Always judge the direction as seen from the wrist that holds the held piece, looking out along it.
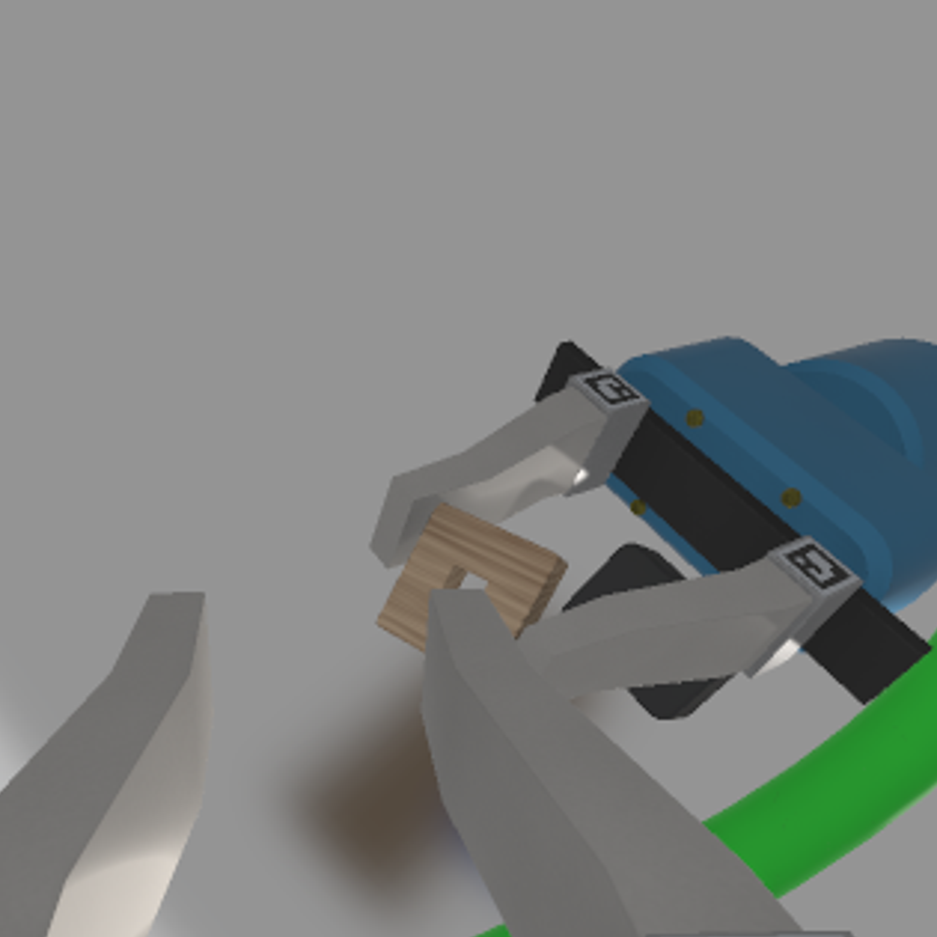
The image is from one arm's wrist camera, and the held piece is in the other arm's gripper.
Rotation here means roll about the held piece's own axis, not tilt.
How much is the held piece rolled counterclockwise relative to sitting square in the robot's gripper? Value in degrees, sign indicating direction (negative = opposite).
-20
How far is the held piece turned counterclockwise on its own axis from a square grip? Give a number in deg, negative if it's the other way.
-20
